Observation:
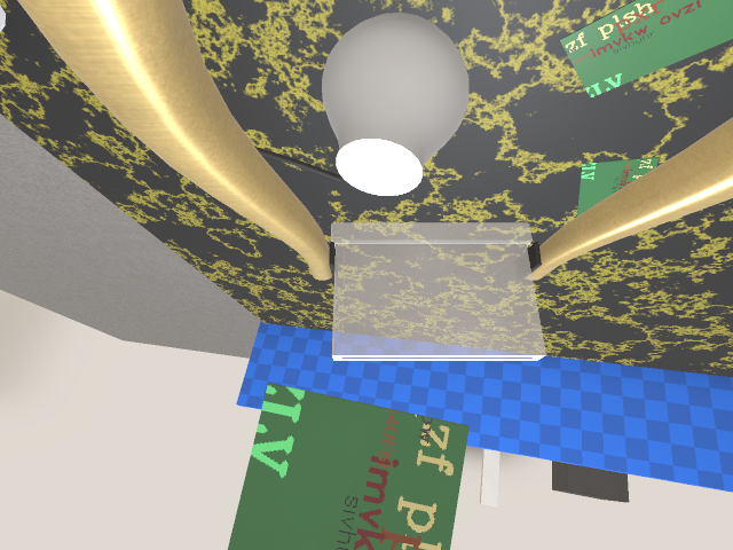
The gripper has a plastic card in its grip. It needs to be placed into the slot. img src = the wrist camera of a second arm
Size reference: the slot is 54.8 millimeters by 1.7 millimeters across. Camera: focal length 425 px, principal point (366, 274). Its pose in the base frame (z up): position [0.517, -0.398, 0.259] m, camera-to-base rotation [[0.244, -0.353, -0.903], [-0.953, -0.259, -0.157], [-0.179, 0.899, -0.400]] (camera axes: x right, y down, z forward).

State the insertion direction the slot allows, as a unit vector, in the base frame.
[-0.06, 0.17, -0.98]
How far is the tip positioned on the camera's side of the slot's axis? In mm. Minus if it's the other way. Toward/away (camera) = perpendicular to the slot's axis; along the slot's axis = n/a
6.8
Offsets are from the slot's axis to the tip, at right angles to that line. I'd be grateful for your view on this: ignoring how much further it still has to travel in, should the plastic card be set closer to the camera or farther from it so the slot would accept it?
farther
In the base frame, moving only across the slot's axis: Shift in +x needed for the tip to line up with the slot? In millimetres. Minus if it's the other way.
0.0
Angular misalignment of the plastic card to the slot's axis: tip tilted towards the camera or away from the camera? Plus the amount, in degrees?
Towards, 13 degrees
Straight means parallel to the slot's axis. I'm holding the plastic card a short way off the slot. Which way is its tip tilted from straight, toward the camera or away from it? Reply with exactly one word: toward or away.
toward
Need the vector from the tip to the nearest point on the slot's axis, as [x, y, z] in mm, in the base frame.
[0.0, -20.2, -3.5]
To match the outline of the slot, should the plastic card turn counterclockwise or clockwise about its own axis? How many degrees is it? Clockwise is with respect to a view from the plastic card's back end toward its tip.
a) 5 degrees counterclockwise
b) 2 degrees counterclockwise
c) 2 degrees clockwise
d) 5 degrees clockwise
b
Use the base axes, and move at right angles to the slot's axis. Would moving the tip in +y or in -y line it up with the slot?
-y
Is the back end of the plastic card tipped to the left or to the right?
left
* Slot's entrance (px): (437, 358)
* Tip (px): (368, 404)
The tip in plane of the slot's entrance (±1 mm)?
No
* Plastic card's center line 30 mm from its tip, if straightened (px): (368, 536)
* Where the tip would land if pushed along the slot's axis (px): (368, 353)
